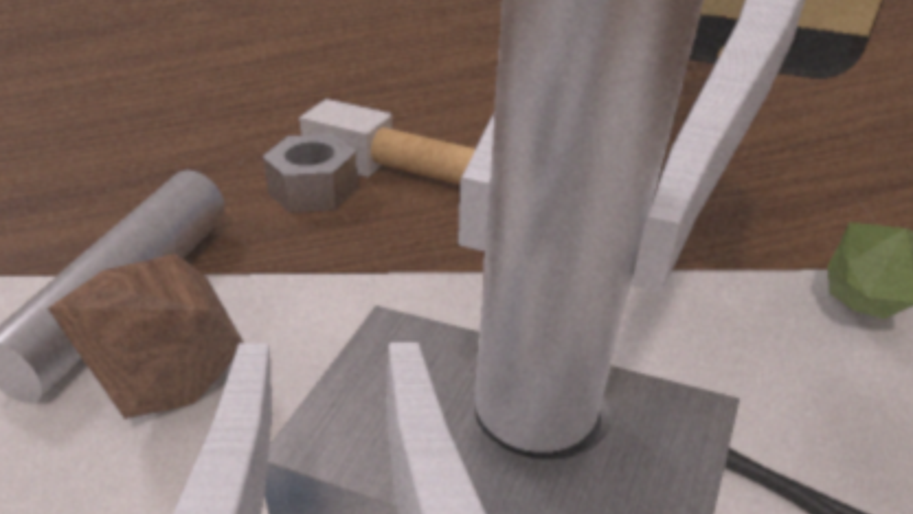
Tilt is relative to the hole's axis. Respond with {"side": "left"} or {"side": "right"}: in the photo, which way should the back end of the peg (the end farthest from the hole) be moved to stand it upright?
{"side": "left"}

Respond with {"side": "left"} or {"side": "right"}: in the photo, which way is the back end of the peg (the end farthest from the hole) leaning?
{"side": "right"}

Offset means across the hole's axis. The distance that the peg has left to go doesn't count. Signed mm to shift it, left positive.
-1.5 mm

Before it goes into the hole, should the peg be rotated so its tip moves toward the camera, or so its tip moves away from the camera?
It should be rotated so its tip moves toward the camera.

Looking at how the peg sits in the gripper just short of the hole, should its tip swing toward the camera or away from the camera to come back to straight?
Its tip should swing 9.8° toward the camera.

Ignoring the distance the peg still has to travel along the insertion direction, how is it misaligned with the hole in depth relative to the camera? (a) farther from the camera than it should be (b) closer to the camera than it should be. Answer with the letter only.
b

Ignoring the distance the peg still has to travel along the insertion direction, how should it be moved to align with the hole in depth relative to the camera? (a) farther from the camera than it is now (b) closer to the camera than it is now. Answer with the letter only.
a
